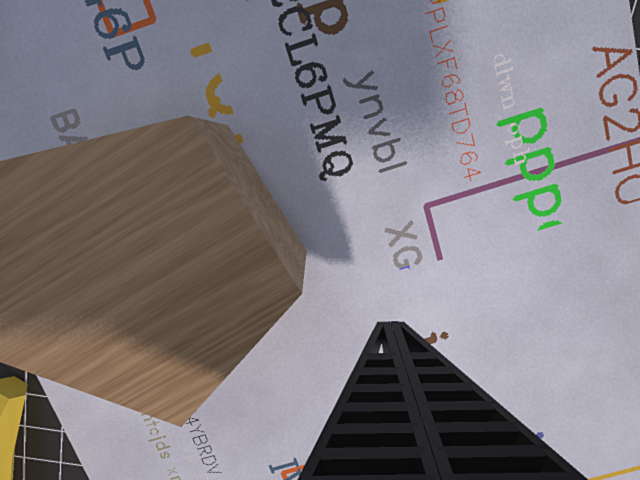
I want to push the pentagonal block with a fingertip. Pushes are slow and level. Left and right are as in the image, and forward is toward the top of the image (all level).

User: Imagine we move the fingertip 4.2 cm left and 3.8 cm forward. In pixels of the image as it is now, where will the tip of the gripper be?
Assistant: (229, 191)

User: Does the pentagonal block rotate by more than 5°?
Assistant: Yes.
